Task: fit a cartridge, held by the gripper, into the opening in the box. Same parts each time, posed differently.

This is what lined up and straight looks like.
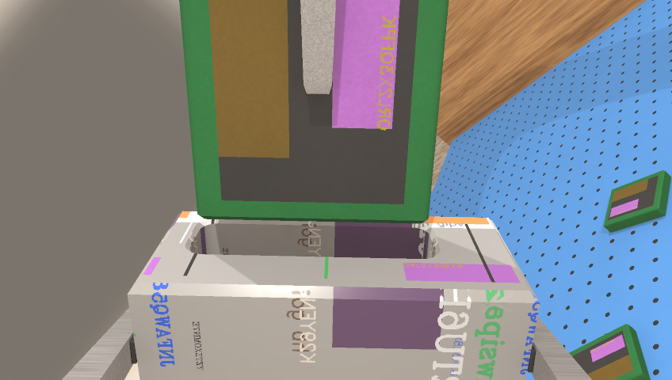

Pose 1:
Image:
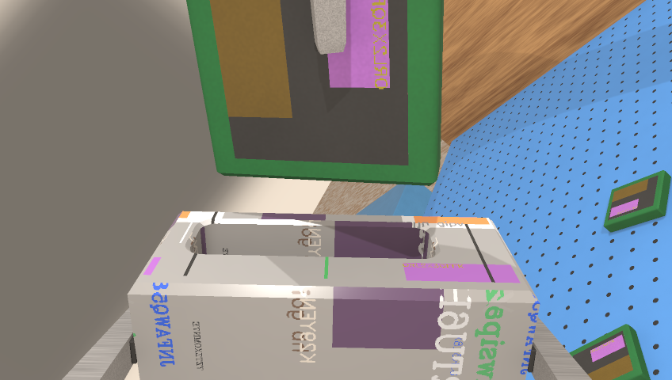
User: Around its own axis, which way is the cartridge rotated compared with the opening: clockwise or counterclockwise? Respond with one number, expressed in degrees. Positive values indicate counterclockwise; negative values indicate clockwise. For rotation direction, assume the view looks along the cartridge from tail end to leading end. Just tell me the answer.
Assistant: -13.5
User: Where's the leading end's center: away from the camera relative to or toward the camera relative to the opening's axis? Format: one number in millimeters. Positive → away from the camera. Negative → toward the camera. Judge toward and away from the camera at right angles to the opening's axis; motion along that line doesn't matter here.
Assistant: +5
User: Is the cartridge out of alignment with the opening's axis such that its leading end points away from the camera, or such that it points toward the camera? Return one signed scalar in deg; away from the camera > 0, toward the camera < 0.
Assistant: +4.1
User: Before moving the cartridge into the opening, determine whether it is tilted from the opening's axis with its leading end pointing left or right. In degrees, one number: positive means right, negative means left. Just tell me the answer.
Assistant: +5.0
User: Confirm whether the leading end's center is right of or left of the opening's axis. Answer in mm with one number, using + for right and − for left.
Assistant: +3
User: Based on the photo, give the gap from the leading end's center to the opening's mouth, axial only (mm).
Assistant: 14

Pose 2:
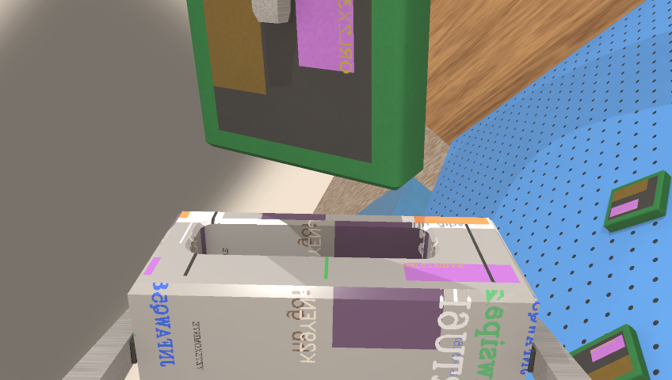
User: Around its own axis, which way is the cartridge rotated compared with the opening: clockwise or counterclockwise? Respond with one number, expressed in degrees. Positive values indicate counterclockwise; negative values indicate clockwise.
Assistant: -32.8
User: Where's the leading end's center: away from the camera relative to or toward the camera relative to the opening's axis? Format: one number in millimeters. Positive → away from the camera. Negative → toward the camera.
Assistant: -1
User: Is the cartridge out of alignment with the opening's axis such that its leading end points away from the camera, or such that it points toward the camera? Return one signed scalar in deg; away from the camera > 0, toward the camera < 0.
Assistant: +2.8
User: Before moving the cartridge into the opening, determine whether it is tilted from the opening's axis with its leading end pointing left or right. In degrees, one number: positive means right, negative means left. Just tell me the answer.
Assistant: +2.9
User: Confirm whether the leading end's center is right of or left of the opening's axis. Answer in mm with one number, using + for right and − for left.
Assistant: -2
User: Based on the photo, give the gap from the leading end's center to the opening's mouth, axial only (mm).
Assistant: 19

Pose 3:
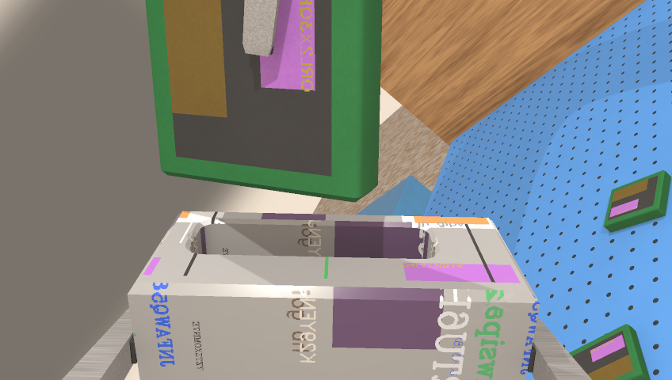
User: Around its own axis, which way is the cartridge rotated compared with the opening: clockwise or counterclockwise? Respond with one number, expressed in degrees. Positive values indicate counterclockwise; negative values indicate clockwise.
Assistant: -24.8
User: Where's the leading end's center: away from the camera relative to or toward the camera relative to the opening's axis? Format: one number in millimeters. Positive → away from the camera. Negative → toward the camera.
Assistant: +2
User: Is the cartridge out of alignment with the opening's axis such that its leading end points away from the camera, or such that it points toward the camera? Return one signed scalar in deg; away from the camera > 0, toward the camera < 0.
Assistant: -5.9
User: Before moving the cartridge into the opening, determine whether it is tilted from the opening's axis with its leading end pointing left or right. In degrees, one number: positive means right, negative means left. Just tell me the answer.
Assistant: +0.5
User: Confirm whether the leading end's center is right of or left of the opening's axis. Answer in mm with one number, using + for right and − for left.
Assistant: -11
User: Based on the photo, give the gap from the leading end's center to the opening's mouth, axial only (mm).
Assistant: 13

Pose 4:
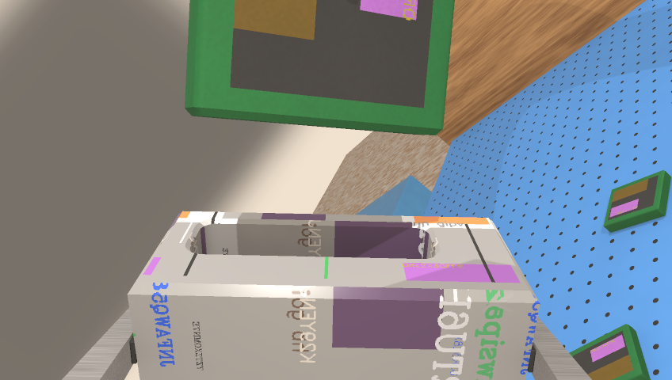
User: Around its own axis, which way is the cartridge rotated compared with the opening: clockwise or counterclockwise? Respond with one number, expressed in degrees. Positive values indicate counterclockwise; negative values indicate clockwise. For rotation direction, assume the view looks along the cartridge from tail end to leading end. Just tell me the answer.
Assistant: +23.6
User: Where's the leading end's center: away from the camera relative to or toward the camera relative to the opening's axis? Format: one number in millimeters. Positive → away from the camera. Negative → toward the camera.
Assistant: -9
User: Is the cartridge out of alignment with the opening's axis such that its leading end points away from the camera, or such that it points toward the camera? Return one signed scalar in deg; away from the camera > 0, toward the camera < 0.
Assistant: -17.2
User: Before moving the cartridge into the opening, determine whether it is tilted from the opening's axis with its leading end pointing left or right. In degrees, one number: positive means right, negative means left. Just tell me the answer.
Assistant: -3.7
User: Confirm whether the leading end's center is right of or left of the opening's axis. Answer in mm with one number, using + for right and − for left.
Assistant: +1
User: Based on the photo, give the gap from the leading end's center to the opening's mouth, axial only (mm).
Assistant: 28

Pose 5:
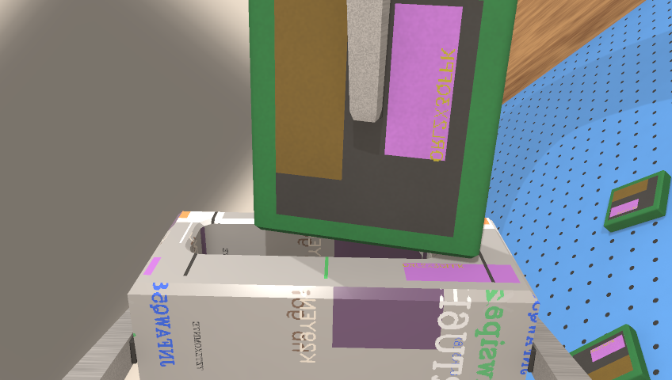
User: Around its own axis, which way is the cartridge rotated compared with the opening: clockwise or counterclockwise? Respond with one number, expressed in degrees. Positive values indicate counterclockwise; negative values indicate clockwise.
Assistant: -12.6
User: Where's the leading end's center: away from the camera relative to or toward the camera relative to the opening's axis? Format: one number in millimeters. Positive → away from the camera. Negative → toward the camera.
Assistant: 0
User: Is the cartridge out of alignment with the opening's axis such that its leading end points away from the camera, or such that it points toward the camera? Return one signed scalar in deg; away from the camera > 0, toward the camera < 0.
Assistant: 0.0
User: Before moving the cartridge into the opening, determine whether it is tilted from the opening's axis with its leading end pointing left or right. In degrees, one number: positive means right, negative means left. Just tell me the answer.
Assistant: -0.8
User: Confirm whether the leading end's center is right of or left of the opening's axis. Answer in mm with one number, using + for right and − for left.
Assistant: +11
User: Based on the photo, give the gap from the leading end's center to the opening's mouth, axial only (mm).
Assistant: 1

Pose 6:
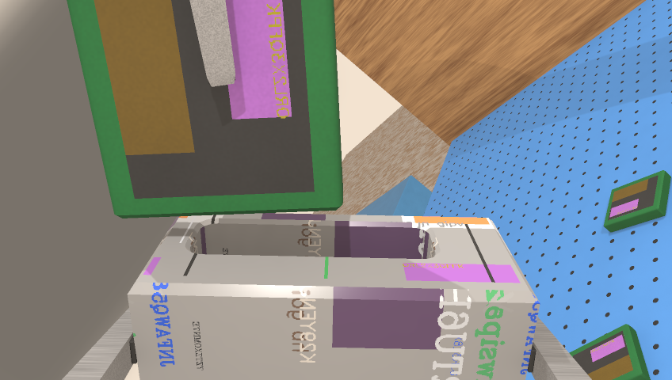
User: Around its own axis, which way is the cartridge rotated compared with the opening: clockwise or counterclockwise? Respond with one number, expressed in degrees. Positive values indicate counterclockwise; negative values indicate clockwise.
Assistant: -0.7
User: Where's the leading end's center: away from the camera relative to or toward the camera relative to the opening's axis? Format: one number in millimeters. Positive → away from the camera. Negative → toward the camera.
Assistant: +3
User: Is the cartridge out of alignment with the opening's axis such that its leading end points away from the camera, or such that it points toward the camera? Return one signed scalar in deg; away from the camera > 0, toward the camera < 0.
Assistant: -0.9
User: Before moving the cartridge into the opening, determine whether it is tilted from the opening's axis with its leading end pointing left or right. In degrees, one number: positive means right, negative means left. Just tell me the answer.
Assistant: +4.0
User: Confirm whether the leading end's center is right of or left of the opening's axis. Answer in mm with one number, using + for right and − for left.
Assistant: -18
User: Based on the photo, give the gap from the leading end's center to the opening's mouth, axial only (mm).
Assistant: 7
